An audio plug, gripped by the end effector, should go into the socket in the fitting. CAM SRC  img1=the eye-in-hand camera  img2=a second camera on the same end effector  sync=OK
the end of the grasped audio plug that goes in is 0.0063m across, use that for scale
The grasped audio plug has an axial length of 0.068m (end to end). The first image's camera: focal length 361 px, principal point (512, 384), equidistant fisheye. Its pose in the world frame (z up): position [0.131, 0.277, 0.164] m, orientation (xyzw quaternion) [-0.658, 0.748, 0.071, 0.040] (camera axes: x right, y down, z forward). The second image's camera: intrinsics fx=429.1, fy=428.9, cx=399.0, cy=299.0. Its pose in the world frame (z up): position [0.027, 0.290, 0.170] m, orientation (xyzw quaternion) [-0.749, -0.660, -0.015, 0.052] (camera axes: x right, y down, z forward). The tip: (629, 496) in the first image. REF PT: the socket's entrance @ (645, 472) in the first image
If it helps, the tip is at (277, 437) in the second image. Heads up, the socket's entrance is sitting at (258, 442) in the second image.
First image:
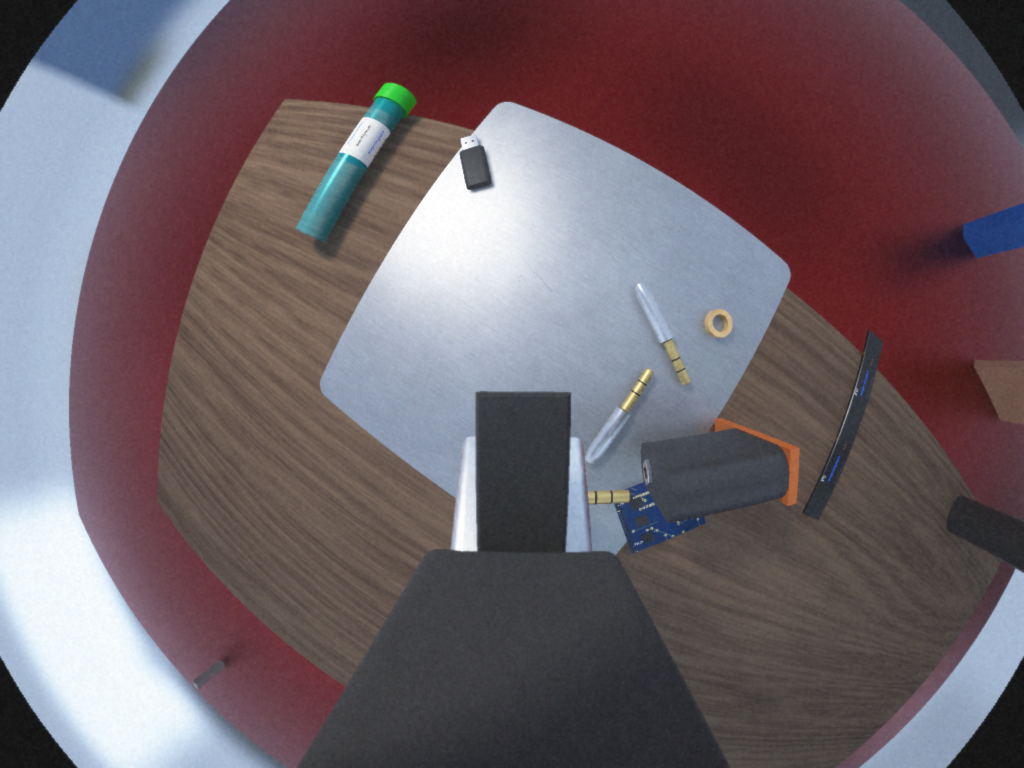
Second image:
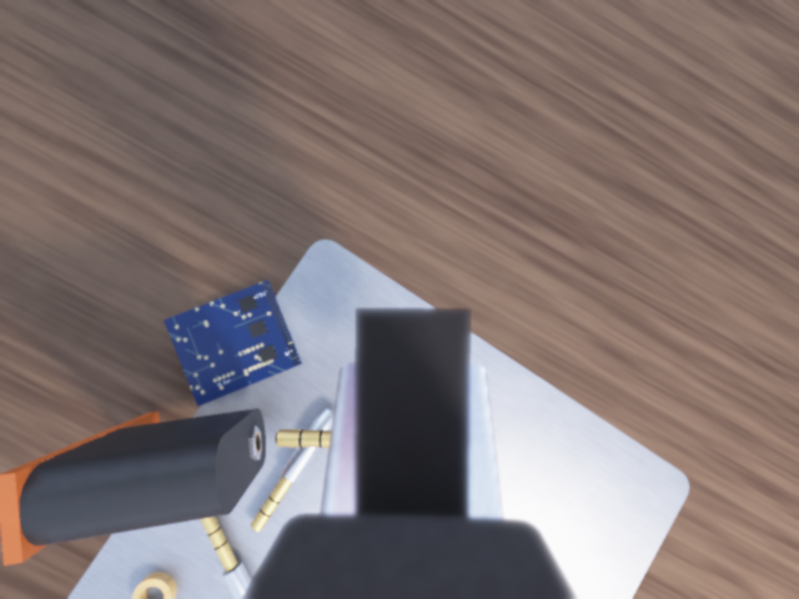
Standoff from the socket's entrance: 12 mm
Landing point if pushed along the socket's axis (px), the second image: (245, 442)
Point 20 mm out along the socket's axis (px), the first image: (608, 477)
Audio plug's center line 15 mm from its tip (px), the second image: (316, 438)
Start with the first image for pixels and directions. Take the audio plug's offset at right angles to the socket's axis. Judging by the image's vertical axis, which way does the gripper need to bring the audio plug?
Up
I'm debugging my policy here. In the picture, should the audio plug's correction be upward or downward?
Upward
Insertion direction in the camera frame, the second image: [-0.99, 0.12, -0.10]
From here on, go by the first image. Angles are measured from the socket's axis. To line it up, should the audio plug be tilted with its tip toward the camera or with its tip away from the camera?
Tilt it 9.3° with its tip toward the camera.
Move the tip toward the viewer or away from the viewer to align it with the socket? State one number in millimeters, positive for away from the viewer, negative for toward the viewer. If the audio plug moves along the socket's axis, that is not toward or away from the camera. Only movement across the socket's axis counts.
15
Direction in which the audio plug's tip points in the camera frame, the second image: [-1.00, -0.01, 0.03]
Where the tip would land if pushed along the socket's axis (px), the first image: (653, 492)
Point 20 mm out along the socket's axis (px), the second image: (306, 435)
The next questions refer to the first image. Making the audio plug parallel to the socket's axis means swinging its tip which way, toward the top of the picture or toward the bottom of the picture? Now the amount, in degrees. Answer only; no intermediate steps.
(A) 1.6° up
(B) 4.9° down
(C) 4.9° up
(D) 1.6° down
C
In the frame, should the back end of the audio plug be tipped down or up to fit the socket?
down
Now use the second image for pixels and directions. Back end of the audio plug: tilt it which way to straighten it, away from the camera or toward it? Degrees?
Away from the camera, 5.1°
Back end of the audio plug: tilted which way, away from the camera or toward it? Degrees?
Toward the camera, 5.1°
